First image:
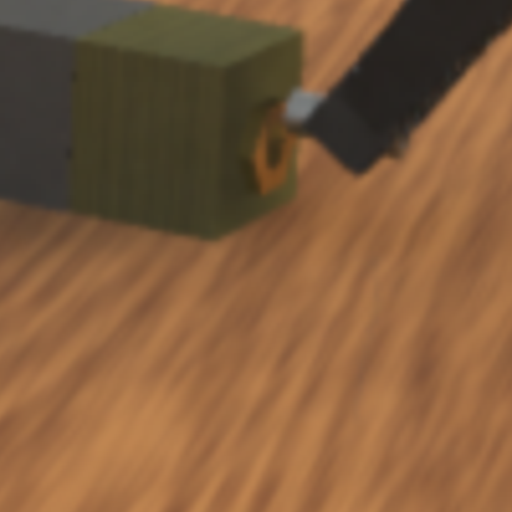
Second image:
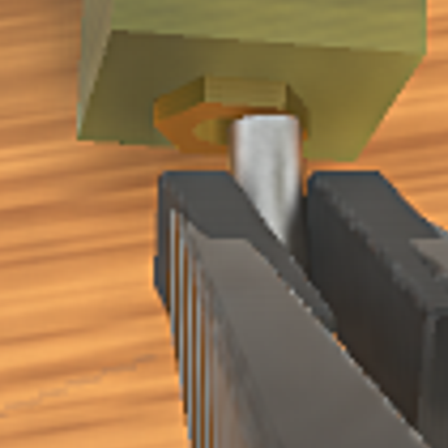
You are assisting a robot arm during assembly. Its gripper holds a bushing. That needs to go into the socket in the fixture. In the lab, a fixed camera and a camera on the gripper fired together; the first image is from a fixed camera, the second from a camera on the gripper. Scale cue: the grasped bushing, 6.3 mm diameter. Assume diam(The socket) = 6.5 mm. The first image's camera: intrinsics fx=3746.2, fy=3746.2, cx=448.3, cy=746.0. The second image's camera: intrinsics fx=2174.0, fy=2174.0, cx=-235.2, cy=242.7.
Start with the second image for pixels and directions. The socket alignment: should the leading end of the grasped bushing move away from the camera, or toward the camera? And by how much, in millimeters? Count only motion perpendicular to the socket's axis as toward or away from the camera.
Away, 4 mm

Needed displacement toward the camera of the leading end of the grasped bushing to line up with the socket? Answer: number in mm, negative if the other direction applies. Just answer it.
-4

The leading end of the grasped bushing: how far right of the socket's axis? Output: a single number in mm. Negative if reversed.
3

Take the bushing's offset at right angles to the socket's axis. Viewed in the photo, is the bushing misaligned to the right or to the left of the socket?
Right

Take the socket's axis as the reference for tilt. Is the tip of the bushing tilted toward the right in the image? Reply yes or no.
no

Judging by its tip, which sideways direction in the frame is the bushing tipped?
Left

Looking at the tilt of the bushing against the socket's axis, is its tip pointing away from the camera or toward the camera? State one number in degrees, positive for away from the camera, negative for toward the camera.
-4.7
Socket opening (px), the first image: (275, 147)
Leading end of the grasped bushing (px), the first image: (292, 111)
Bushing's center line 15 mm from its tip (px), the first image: (393, 135)
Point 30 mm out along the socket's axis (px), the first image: (473, 185)
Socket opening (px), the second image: (231, 131)
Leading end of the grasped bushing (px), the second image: (264, 126)
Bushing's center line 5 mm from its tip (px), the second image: (267, 181)
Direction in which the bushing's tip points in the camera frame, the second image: [0.01, -0.96, 0.27]
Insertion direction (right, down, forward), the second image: [0.09, -0.94, 0.33]
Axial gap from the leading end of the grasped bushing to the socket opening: 1 mm
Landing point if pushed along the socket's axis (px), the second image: (264, 111)
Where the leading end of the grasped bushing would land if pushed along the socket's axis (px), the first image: (283, 110)

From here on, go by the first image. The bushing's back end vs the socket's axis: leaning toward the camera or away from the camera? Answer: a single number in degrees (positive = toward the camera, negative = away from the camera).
-5.8

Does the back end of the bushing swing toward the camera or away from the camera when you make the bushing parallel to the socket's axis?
Toward
